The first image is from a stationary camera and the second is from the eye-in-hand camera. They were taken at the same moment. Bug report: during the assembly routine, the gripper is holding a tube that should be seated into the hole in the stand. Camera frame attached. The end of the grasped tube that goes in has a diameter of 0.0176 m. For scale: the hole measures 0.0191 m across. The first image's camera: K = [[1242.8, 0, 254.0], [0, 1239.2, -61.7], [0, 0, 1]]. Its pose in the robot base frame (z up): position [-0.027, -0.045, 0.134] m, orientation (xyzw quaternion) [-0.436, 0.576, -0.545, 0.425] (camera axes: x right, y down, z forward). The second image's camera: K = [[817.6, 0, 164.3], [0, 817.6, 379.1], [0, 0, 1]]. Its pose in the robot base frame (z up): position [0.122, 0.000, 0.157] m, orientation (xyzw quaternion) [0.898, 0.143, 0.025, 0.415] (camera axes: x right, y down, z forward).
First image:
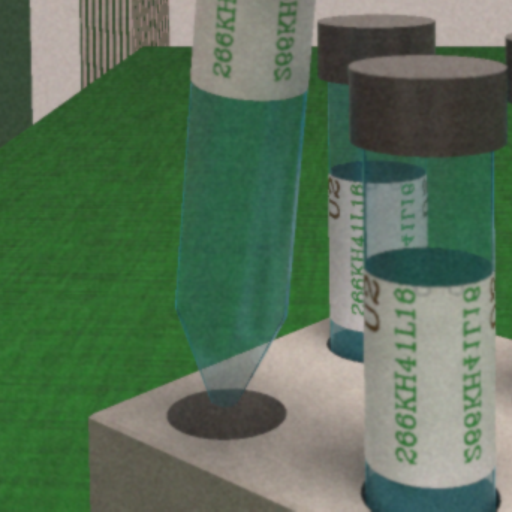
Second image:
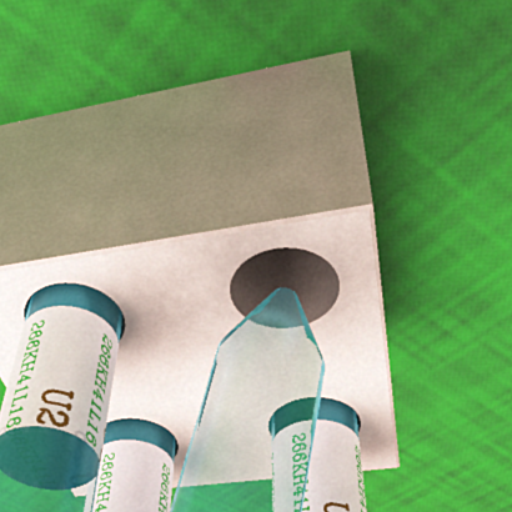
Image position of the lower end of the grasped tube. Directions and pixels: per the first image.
(224, 399)

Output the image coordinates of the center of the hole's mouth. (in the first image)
(226, 413)

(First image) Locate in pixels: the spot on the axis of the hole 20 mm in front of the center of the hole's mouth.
(224, 289)

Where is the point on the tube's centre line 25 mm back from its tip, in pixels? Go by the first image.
(235, 252)

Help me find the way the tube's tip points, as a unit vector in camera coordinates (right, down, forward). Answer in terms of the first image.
[-0.08, 0.98, 0.19]

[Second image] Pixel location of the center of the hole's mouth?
(284, 289)

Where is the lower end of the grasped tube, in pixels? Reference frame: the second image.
(284, 297)

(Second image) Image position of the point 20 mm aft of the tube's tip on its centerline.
(265, 382)

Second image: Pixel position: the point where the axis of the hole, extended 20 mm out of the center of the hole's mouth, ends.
(286, 375)

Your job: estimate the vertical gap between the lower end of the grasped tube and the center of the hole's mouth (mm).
2.3

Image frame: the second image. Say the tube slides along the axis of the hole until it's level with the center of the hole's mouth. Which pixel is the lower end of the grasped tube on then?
(284, 288)

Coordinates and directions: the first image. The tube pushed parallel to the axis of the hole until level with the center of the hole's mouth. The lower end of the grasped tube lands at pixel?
(224, 413)

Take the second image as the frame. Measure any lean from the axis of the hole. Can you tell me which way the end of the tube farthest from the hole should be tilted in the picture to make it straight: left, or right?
Right
